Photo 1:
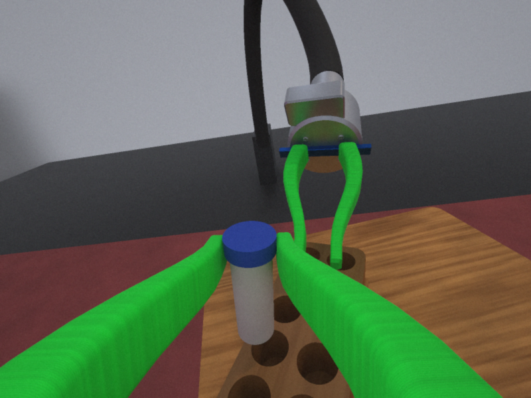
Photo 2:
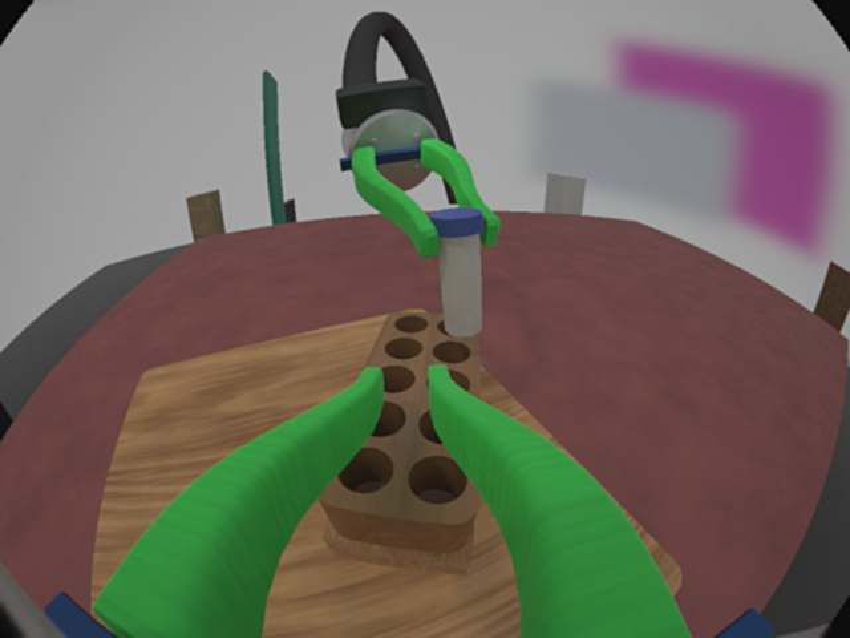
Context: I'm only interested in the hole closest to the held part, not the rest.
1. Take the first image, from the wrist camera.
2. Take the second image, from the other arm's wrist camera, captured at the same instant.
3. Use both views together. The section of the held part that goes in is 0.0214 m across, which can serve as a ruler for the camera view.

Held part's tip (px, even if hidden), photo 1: (256,328)
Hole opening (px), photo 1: (269,346)
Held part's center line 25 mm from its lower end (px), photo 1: (253,297)
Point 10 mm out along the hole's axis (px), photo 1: (267,336)
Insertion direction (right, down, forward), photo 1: [0.15, 0.89, 0.44]
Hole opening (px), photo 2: (451,351)
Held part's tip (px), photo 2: (463,327)
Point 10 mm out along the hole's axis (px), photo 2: (452,337)
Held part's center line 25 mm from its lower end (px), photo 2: (461,288)
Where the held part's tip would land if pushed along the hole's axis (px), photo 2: (461,351)
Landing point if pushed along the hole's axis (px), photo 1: (260,346)
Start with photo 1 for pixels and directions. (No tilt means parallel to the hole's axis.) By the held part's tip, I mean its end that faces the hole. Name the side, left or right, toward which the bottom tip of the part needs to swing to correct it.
right
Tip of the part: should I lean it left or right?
Right.
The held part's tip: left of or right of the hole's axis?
Left
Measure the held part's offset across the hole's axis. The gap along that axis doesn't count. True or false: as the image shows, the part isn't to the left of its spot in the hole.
False
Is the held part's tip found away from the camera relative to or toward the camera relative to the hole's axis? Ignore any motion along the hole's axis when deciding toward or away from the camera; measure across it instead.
Away
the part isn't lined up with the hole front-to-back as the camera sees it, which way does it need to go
forward, toward the camera
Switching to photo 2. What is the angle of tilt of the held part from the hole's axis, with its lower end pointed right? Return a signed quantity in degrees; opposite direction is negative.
6
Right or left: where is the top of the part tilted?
left
